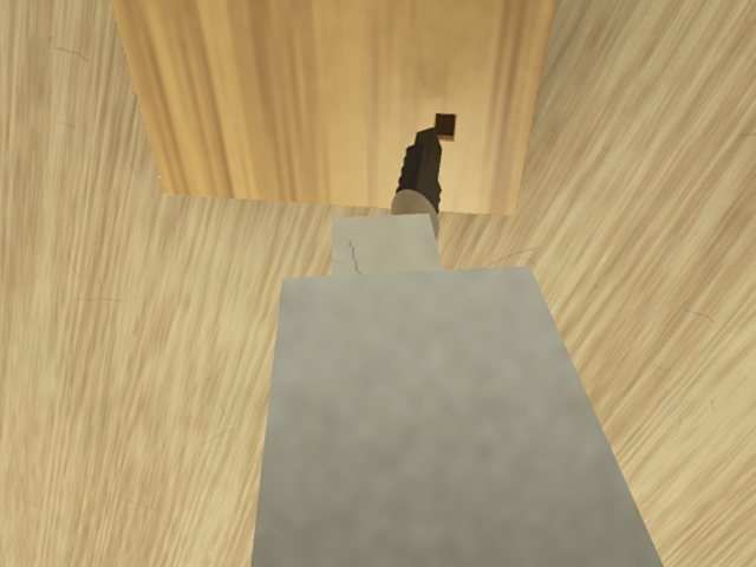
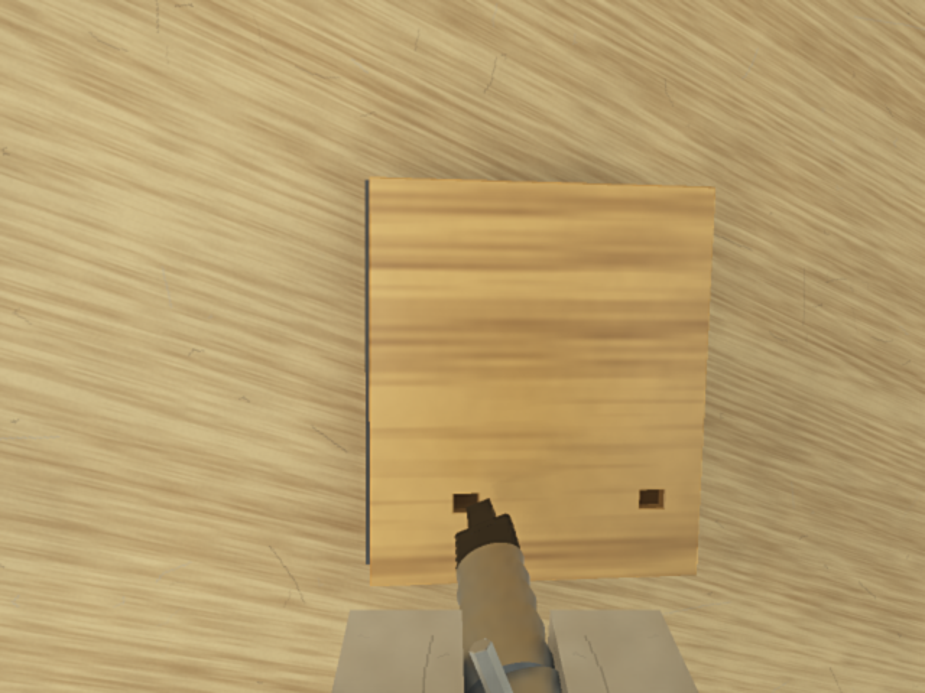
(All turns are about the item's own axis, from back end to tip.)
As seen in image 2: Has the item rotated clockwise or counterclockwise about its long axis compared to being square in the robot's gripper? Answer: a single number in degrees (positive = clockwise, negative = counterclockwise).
-22.6
